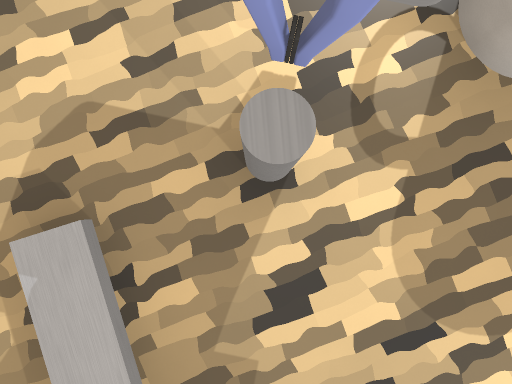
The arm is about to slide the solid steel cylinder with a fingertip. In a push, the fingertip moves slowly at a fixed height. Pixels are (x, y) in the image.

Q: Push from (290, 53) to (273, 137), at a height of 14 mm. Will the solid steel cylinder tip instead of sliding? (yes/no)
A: no
